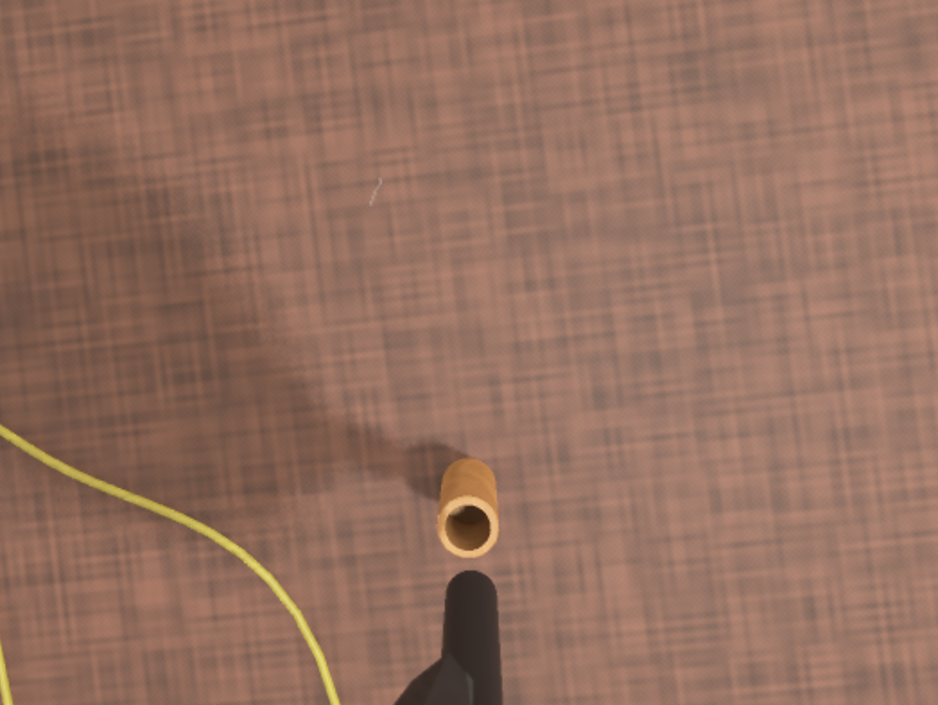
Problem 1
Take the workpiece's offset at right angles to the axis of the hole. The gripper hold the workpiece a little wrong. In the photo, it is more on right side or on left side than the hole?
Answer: Right side
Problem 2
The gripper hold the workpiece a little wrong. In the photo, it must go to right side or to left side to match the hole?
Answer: Left side
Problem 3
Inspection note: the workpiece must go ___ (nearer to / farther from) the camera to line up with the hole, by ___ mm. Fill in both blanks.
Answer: Nearer to, 2.7 mm
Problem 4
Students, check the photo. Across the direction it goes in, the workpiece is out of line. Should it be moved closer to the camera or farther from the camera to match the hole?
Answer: Closer
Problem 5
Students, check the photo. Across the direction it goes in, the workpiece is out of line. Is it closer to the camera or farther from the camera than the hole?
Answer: Farther
